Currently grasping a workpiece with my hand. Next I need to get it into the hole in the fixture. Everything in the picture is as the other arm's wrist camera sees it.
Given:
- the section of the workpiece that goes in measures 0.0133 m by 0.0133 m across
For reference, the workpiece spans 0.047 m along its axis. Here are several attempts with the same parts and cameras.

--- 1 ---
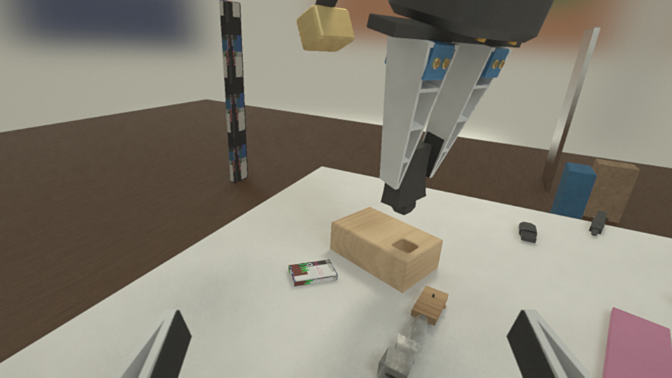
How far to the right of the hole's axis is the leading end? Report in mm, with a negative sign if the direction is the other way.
-5.1
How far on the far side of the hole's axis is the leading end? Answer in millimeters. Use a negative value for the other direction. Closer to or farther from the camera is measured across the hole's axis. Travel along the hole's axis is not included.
1.9
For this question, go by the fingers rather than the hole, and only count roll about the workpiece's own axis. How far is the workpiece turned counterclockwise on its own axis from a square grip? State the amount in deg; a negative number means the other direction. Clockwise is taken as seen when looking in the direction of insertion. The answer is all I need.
1.1
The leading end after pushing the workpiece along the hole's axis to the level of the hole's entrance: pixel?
(398, 242)

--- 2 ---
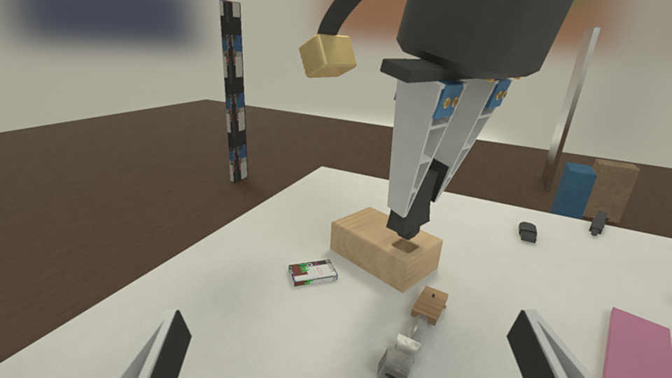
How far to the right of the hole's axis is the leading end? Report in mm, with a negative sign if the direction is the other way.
0.0
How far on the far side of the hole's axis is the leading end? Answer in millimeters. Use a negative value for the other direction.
0.0
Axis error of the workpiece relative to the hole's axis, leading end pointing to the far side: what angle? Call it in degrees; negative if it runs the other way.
0.0
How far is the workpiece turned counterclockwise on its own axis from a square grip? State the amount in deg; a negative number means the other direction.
0.0
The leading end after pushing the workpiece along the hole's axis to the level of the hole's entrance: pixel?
(405, 245)

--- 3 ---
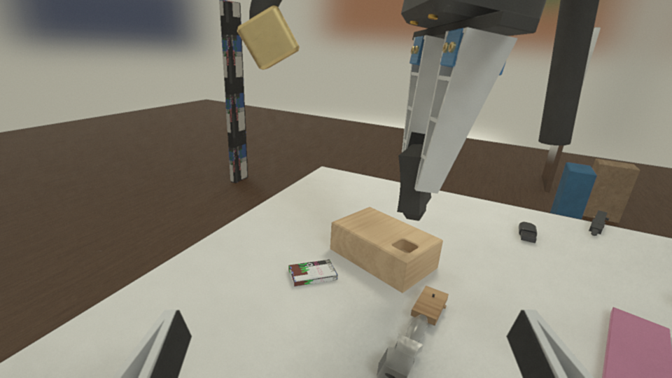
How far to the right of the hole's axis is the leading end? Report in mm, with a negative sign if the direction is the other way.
3.3
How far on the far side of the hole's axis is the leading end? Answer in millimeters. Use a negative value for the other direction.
-4.6
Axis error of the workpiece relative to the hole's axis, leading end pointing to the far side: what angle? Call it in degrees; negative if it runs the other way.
-1.1
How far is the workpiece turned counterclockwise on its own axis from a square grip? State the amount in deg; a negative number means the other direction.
-31.6
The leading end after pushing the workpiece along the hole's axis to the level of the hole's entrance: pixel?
(409, 249)

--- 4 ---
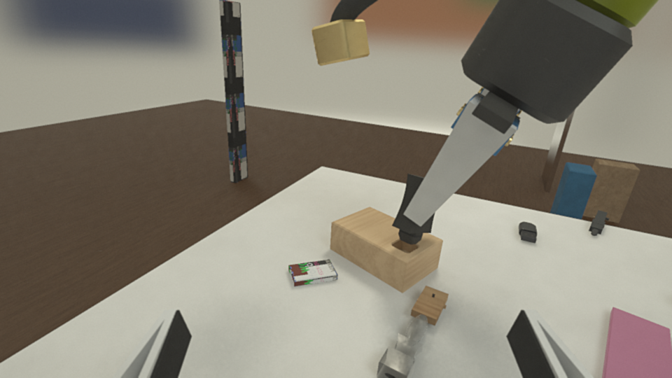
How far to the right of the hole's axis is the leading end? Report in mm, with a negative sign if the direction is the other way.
1.6
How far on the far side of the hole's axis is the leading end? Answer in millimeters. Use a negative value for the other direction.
-1.1
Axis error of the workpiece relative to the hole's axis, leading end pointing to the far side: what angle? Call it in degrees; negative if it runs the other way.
-17.7
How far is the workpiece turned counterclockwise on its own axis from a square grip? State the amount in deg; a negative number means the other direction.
-16.7
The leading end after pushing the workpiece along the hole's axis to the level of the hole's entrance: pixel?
(407, 246)

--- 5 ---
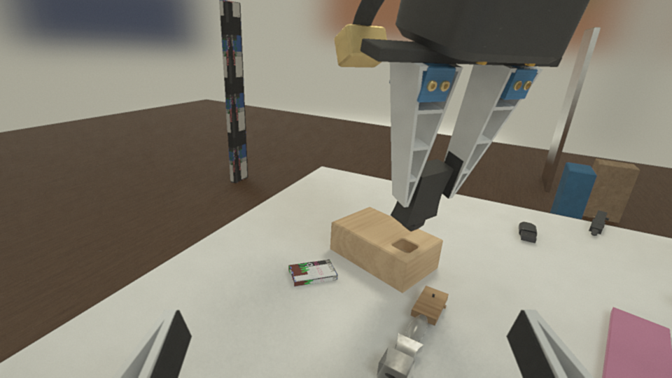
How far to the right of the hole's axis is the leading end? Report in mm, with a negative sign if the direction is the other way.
1.5
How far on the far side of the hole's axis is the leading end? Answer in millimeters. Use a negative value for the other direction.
-1.0
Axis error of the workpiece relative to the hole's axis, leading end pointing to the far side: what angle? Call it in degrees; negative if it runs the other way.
5.8
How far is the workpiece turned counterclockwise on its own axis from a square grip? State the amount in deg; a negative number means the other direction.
10.4
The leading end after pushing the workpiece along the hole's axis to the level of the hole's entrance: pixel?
(407, 246)
